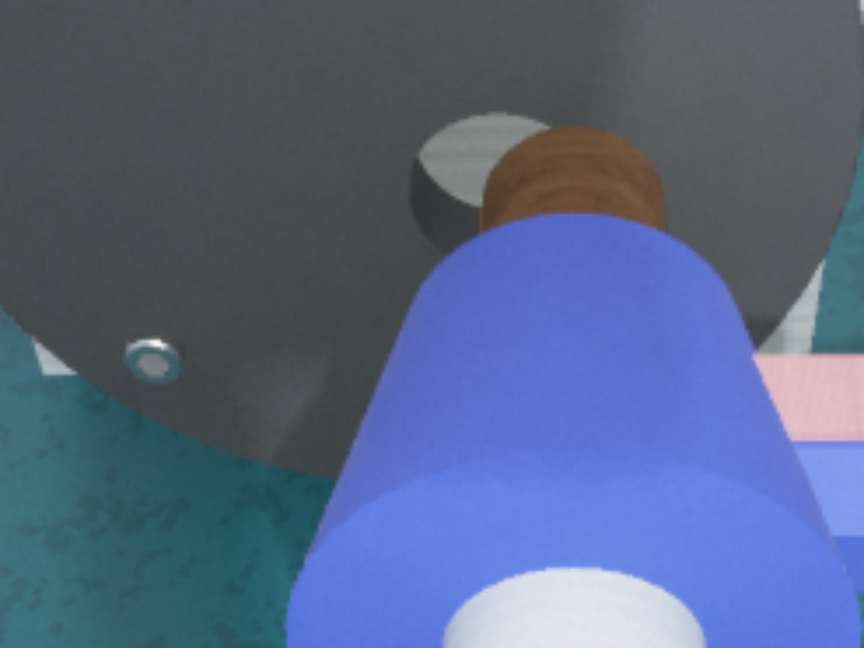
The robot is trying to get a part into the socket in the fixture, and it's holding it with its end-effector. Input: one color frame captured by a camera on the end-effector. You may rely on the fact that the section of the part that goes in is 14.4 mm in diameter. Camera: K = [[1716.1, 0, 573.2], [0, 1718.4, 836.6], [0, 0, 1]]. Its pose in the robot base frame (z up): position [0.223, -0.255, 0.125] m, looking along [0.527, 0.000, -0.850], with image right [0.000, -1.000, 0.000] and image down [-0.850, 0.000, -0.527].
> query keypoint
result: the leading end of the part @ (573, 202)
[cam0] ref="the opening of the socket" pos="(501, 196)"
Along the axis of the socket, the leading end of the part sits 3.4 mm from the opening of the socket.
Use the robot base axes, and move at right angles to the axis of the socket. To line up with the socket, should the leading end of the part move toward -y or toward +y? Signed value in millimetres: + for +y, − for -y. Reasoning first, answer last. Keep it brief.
Move to the right ≈ -5.8 mm, along [0.00, -1.00, -0.03]
Move away from the viewer ≈ 2.2 mm, along [0.00, 0.03, -1.00]
y: -5.8 × -1.0 + 2.2 × 0.03 = 5.9 mm
Answer: 5.9
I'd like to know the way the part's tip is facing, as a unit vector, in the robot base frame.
[1.00, 0.00, 0.00]
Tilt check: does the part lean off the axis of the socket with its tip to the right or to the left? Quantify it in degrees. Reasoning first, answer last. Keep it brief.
Tip at (573, 202)
30 mm back along its center line: (573, 486)
If it were straight, that would be at (573, 486)
The difference has a component of 0.0 px to the left
At about 14.4 px/mm, that's 0.0 / 14.4 = 0.0 mm
Its tail end leans asin(0.0 / 30) = 0° that way
Answer: 0 degrees
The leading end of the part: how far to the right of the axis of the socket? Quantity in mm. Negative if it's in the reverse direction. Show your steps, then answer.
Tip at (573, 202), socket at (501, 196)
Gap along the axis ≈ 3.4 mm
Pushed straight in, it lands at (573, 174)
Its miss has a component of 72.2 px to the right
Scale that way ≈ 12.47 px/mm
Offset = 72.2 / 12.47 = 5.8 mm
Answer: 5.8
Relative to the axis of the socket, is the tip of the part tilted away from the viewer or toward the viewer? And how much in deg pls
0 degrees
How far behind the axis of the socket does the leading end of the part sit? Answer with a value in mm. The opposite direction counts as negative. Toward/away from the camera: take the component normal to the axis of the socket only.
-2.2
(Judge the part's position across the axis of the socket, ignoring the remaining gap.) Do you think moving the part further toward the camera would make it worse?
Yes
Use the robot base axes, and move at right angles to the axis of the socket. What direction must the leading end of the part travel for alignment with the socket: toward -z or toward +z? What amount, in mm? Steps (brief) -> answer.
Move to the right ≈ -5.8 mm, along [0.00, -1.00, -0.03]
Move away from the viewer ≈ 2.2 mm, along [0.00, 0.03, -1.00]
z: -5.8 × -0.03 + 2.2 × -1.0 = -2.0 mm
Answer: 2.0 mm -z
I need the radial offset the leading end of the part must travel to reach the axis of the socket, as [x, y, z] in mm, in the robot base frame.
[0.0, 5.9, -2.0]
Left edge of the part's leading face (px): (486, 200)
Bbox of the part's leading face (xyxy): [486, 126, 660, 272]
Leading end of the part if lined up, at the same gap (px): (500, 224)
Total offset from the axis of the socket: 6.2 mm
